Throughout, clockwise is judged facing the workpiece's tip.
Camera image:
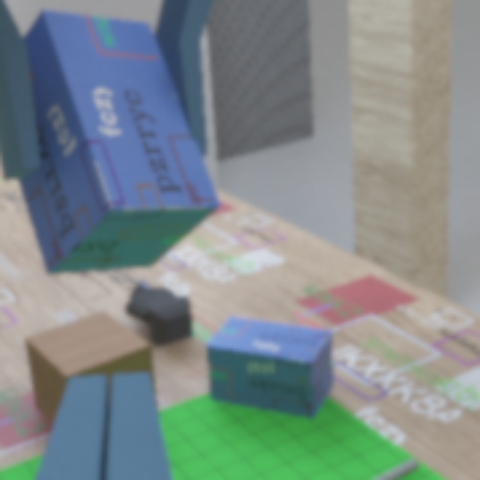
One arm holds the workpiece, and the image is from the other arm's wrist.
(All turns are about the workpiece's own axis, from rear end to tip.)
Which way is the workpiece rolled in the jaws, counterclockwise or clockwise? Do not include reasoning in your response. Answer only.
Clockwise
